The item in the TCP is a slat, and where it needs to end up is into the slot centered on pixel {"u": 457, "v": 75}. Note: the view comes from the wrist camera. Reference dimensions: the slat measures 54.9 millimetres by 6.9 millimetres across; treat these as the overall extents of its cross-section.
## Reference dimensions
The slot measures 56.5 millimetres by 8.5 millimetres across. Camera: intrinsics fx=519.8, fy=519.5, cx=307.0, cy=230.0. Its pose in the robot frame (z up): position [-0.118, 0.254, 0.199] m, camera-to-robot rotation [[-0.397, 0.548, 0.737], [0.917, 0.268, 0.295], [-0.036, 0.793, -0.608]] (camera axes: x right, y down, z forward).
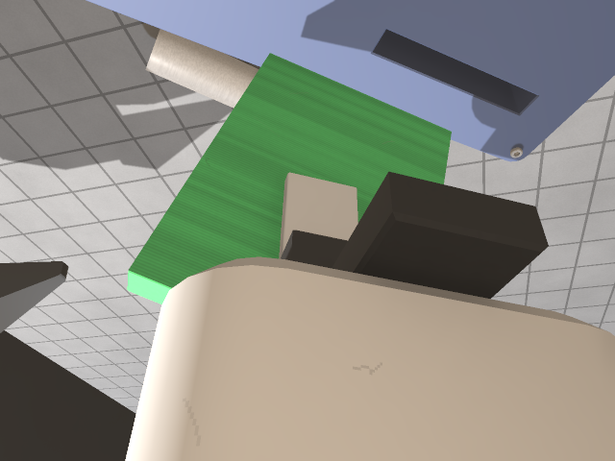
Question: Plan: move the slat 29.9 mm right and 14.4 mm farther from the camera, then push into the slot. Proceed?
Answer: Not yet. Tilt the slat's tail end 12° right and 9° farther from the camera, pivoting on its leading end. Turn it 7° clockwise, as seen from its tail end. Then make that move, and guide it straight in.

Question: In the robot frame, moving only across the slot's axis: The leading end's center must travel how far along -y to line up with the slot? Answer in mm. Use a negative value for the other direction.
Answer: -32.4

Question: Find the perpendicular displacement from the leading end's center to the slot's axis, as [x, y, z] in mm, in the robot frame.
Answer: [-7.3, 32.4, 0.0]

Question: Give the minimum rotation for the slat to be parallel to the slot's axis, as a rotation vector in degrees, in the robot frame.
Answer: [-14, -1, 0]

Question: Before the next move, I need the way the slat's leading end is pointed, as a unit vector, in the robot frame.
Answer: [-0.01, 0.25, -0.97]

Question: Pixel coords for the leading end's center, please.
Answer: (357, 101)

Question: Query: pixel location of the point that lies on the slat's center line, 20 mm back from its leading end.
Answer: (341, 144)

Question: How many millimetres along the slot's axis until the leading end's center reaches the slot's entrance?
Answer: 21.9 mm

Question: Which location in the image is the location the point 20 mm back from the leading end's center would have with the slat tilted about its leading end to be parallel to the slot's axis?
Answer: (359, 151)

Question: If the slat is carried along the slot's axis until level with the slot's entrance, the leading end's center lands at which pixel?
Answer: (355, 56)
